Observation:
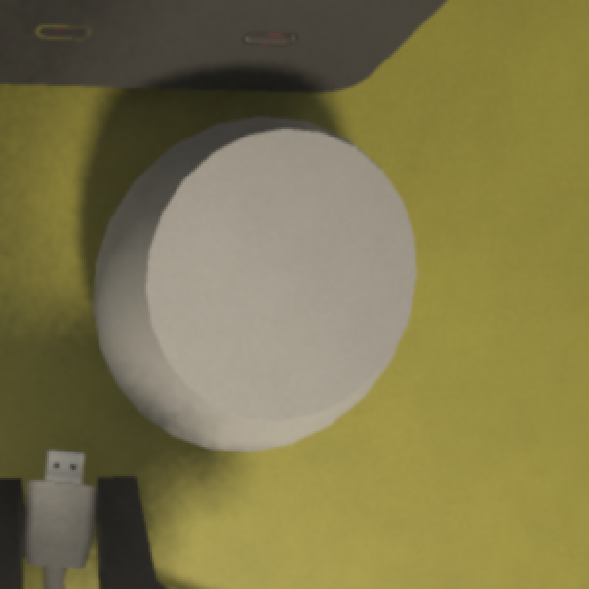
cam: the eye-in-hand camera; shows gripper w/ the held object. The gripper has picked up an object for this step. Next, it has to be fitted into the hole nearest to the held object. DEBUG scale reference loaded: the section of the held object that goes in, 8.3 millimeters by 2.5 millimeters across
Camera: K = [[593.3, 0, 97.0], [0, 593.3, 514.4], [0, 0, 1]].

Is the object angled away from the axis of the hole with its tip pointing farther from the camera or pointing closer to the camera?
Farther
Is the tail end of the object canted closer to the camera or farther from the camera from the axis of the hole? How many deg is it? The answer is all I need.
Closer, 12°
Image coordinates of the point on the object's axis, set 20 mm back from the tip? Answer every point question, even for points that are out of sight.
[57, 543]
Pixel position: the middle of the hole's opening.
[64, 32]
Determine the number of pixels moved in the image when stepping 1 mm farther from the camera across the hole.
3.3
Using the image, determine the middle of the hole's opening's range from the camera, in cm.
13.2 cm
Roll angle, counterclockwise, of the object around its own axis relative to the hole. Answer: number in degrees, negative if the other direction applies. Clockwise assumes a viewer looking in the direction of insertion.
0
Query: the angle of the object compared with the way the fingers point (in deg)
35°
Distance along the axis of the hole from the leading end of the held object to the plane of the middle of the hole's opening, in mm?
73.6 mm
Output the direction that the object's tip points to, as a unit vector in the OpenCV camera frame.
[0.09, -1.00, -0.01]
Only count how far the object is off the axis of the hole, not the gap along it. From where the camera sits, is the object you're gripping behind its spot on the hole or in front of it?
Behind
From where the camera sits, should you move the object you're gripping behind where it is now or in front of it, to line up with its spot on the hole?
In front
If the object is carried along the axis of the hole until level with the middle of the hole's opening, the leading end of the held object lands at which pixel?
[61, 61]
